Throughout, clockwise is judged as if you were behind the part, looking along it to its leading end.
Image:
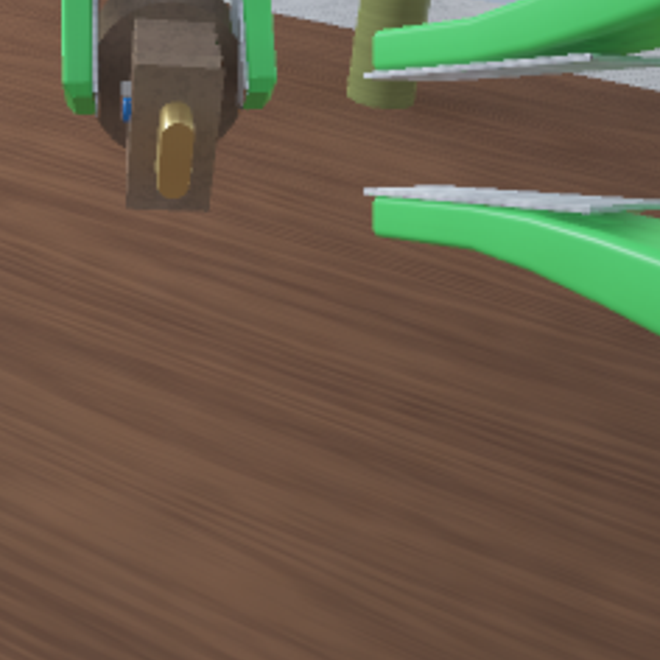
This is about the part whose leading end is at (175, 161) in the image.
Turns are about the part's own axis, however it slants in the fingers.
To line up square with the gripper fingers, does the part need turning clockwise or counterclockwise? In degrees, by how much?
Clockwise, 5°
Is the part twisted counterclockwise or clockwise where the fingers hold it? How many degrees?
Counterclockwise, 5°
